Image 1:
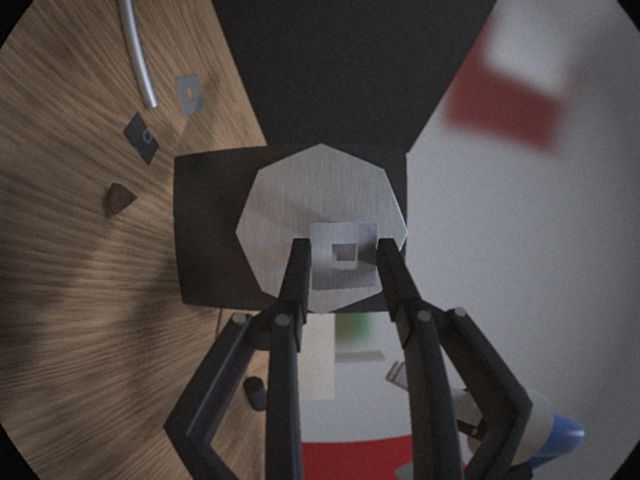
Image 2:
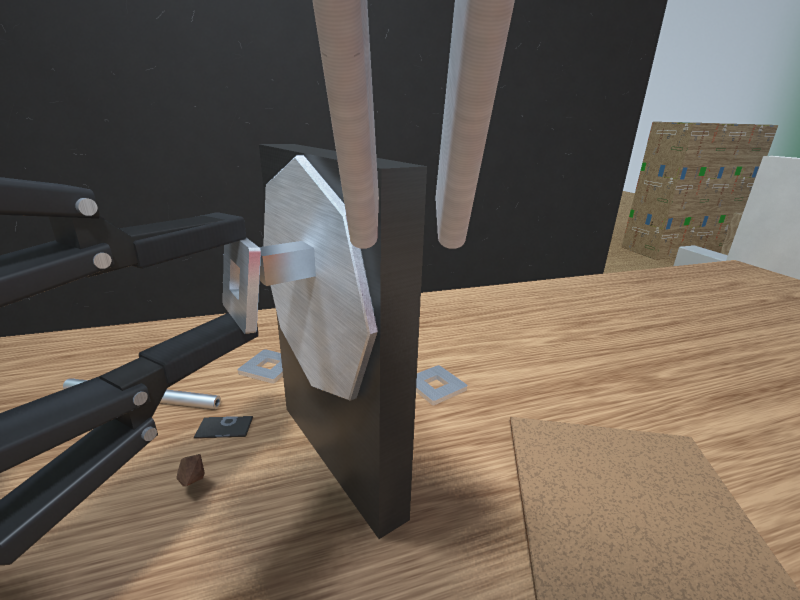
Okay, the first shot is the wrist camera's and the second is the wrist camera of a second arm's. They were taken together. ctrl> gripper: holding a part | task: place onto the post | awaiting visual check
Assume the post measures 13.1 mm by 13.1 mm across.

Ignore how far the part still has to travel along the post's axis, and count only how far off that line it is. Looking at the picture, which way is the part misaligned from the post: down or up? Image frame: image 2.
Down
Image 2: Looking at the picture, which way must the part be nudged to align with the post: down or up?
Up
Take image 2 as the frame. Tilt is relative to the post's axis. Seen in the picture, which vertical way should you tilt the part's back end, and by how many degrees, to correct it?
Down, 8.9°
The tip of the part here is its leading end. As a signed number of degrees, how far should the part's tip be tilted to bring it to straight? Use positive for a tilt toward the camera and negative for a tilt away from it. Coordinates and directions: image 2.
+2.8°
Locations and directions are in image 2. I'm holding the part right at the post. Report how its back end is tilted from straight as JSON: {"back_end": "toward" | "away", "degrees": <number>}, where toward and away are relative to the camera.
{"back_end": "toward", "degrees": 2.8}
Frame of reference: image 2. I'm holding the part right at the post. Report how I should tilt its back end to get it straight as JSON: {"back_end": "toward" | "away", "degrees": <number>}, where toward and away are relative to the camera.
{"back_end": "away", "degrees": 2.8}
